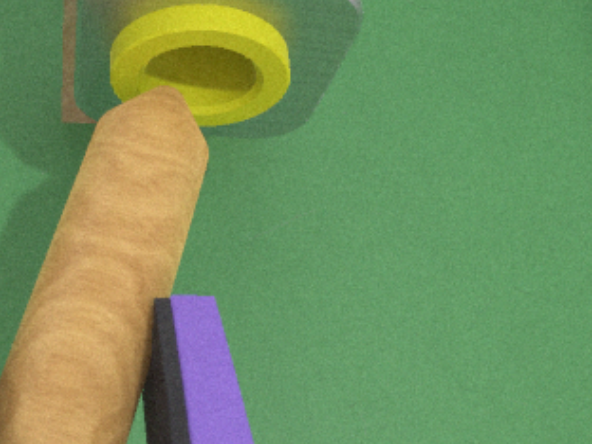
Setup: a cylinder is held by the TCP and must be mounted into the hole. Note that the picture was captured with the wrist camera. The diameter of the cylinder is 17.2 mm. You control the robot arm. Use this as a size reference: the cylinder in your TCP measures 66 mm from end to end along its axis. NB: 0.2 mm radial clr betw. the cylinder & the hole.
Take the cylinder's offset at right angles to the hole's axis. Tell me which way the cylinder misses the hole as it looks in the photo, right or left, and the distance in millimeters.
Left, 5.1 millimeters
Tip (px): [167, 97]
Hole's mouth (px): [200, 82]

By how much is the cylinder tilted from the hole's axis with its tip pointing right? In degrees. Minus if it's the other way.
13

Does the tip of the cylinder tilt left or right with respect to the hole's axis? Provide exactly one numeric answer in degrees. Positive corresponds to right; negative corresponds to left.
13
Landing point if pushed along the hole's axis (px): [167, 86]
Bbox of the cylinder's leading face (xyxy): [151, 85, 183, 108]
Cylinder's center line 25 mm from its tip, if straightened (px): [168, 244]
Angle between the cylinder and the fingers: 26°
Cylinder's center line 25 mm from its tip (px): [125, 222]

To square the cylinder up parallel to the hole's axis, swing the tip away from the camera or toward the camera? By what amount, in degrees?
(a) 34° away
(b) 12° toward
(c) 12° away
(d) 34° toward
b

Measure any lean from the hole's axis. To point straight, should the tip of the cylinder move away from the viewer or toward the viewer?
toward
